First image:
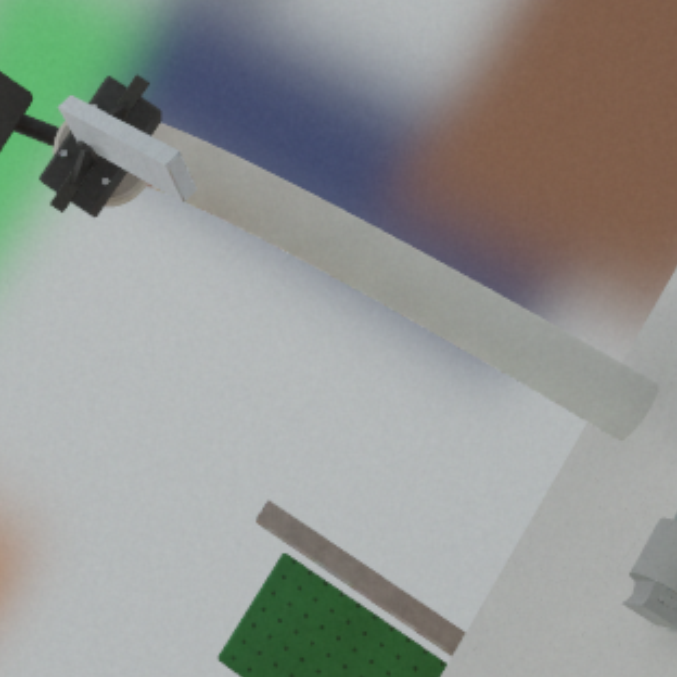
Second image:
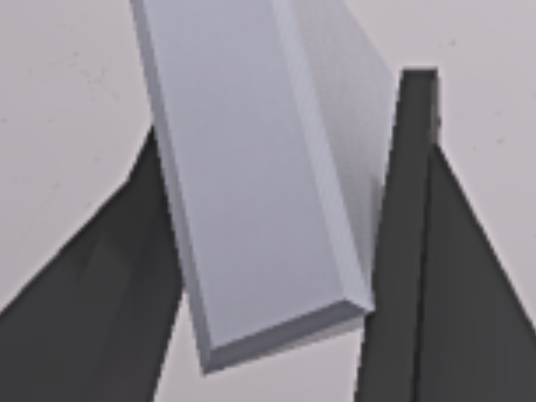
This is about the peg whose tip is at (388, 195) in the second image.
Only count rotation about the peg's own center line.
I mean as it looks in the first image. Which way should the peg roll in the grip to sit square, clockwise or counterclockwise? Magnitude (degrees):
18.1° counterclockwise
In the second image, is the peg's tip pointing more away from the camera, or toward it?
Away
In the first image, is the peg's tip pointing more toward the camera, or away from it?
Toward
